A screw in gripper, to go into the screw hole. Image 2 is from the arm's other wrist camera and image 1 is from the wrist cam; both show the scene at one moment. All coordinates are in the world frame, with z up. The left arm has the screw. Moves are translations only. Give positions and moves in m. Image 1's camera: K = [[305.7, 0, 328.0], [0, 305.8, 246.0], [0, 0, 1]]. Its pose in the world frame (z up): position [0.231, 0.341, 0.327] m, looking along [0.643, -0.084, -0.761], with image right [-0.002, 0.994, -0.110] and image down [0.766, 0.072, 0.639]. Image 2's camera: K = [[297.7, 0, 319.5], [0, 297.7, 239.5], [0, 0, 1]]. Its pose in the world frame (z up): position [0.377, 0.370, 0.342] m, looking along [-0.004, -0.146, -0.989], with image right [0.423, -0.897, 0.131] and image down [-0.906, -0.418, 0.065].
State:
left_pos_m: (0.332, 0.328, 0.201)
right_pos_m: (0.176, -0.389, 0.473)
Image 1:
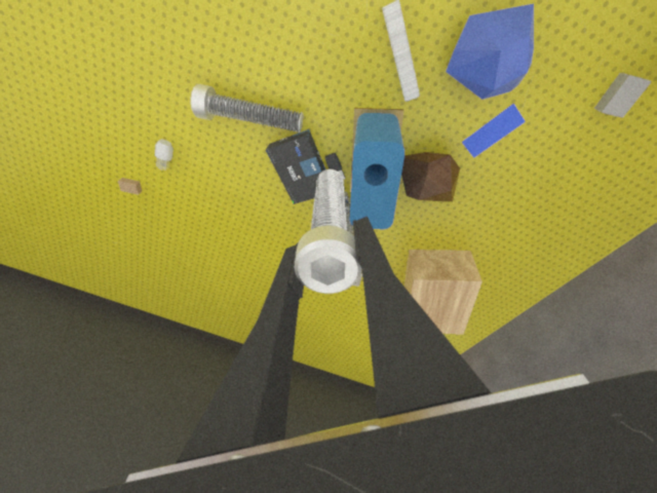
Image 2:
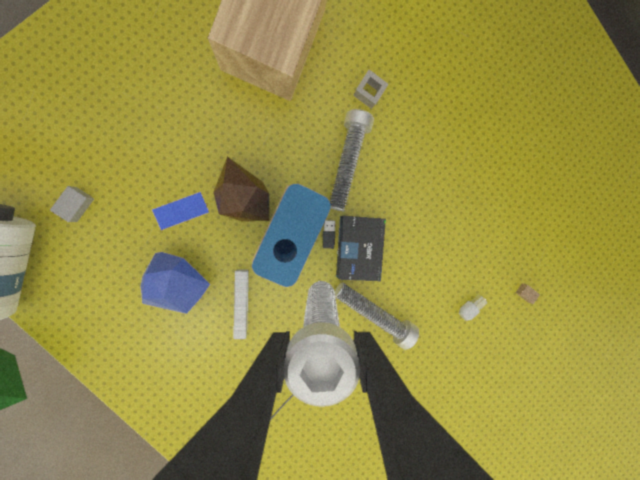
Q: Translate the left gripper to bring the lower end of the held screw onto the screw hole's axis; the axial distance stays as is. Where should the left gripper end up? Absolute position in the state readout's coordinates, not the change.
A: (0.346, 0.364, 0.201)
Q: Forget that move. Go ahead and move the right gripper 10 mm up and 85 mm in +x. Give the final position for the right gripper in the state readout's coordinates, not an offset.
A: (0.261, -0.389, 0.483)
